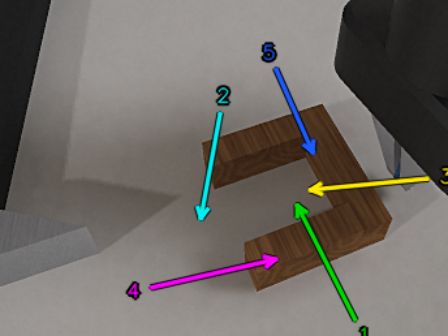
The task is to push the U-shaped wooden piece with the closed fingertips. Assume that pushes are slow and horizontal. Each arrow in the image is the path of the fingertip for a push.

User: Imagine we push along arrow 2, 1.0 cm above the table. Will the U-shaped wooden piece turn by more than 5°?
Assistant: Yes
